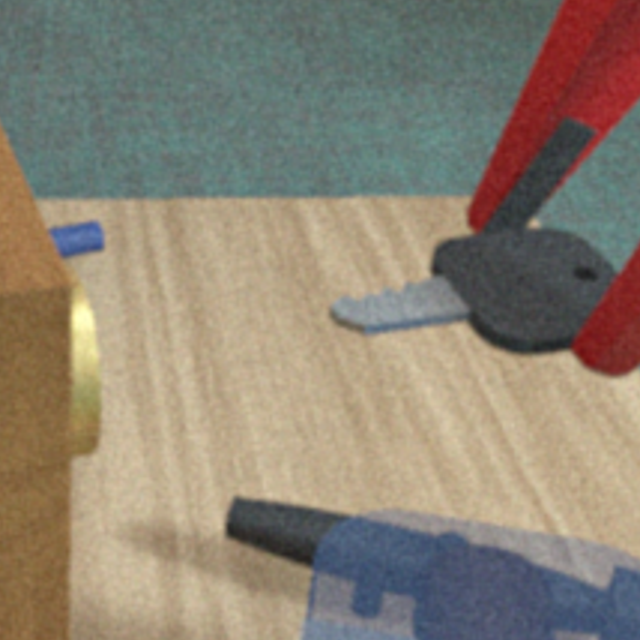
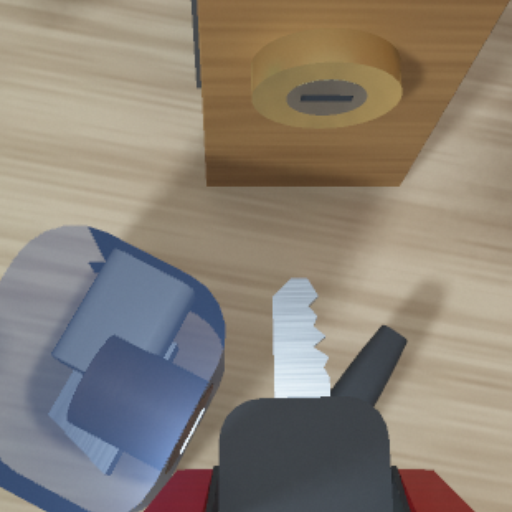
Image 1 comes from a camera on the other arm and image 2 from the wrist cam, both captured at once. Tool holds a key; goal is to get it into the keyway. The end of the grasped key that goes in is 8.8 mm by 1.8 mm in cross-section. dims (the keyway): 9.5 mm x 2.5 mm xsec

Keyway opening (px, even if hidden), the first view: x=77, y=358
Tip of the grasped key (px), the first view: x=332, y=315
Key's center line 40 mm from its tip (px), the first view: x=581, y=281
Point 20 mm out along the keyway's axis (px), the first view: x=212, y=340
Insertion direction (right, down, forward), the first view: [-0.96, 0.11, -0.26]
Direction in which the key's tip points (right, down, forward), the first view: [-0.96, 0.11, -0.26]
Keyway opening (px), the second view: x=326, y=98
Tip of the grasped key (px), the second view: x=298, y=279
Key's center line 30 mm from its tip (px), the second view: x=304, y=468
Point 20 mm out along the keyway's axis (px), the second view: x=331, y=202
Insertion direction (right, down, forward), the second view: [-0.02, -0.97, 0.25]
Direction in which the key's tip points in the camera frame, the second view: [-0.02, -0.97, 0.25]
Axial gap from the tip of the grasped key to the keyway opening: 35.3 mm
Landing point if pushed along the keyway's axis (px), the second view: x=292, y=81
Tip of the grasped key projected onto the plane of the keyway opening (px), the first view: x=90, y=347

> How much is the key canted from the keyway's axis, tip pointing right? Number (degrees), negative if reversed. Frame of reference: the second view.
0

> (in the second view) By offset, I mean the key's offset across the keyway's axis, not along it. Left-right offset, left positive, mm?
5.9 mm

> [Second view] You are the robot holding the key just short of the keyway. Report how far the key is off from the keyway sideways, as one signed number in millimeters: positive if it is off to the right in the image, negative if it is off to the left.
-5.9 mm

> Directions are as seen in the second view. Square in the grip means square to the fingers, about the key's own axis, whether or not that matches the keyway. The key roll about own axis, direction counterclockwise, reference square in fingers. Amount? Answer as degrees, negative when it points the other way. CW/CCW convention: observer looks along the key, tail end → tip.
0

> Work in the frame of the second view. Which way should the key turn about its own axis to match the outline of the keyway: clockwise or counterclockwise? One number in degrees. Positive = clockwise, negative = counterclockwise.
4

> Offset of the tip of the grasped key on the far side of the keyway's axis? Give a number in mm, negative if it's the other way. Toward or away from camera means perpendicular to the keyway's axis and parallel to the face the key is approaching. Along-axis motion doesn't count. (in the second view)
-7.1

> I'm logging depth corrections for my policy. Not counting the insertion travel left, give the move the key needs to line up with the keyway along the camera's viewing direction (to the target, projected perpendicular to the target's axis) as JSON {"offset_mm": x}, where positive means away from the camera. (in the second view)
{"offset_mm": 7.1}
